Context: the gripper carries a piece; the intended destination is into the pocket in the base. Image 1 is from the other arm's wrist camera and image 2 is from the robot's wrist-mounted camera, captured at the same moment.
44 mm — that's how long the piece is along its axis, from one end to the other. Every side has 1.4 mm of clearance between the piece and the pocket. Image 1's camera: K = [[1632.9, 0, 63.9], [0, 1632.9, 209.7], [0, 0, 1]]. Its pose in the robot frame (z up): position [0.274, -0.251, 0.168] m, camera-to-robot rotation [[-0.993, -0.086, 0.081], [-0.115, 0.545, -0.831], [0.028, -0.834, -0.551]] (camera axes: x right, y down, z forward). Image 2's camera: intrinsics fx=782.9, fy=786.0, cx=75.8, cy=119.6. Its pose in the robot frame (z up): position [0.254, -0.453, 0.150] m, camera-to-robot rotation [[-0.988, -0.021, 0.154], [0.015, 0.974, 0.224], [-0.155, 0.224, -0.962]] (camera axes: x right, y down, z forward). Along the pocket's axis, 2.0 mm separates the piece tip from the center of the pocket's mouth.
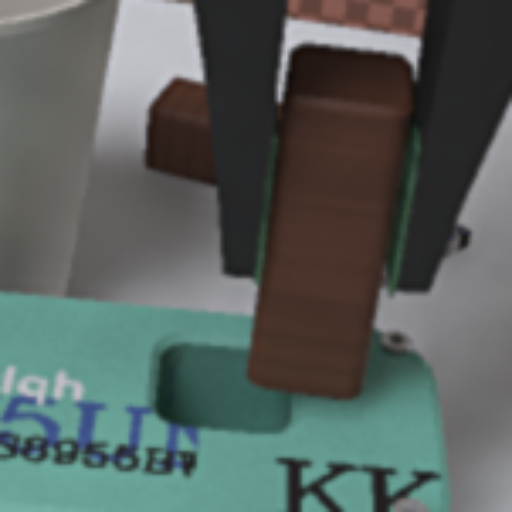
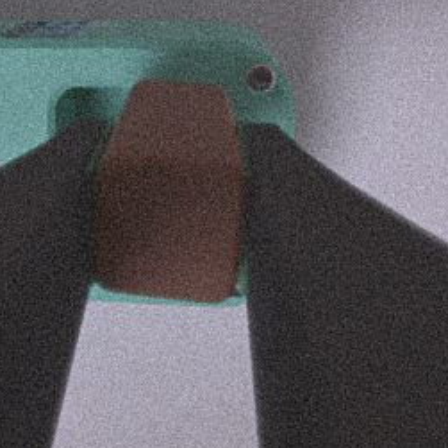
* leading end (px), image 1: x=306, y=362
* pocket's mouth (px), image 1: x=224, y=381
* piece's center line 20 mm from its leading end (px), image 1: x=324, y=239
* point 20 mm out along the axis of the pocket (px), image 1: x=237, y=258
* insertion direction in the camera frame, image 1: [-0.03, 0.83, 0.55]
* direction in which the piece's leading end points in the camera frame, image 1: [-0.04, 0.83, 0.55]
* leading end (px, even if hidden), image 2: x=176, y=129
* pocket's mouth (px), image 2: x=109, y=143
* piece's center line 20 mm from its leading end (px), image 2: x=172, y=165
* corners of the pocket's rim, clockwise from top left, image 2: x=53, y=87, x=166, y=88, x=165, y=198, x=55, y=194
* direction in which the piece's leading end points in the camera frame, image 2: [0.14, -0.22, 0.96]
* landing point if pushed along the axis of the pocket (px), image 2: x=176, y=126
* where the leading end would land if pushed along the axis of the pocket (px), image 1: x=304, y=374
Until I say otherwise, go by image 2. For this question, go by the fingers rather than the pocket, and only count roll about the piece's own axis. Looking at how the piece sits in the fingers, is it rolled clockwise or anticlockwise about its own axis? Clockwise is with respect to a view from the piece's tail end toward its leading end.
clockwise
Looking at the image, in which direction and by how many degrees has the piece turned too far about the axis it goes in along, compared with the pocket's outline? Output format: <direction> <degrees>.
clockwise 4
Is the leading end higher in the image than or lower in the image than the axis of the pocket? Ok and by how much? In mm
3.2 mm higher
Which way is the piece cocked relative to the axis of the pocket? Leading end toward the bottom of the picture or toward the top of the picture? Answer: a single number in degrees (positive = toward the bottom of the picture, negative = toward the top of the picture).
0
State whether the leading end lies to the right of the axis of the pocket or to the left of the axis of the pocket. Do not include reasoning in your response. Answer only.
right
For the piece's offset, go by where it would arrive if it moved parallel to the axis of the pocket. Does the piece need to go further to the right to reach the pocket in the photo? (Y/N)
N
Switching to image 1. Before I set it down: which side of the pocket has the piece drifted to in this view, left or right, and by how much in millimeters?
Right, 10.3 millimeters
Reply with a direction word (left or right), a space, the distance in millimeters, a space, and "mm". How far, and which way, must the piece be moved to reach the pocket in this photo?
left 10.3 mm
